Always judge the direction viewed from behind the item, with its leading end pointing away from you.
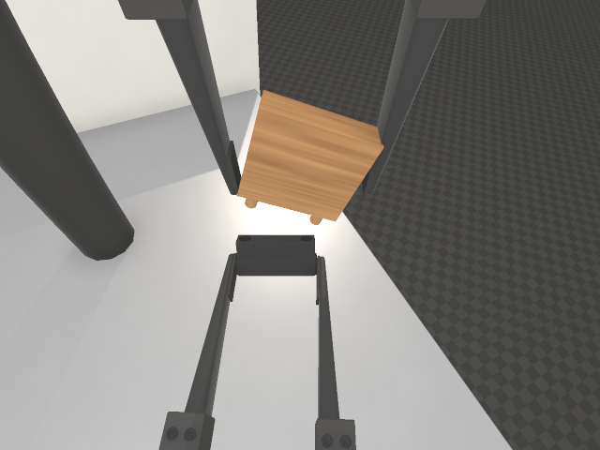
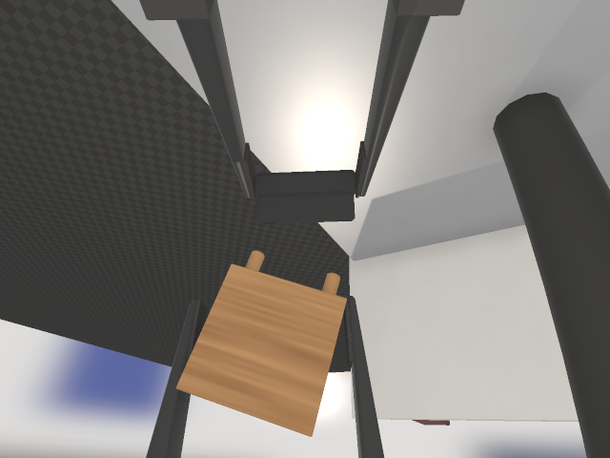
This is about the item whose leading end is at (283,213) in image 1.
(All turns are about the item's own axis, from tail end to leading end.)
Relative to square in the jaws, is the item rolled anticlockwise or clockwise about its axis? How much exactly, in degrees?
Clockwise, 4 degrees
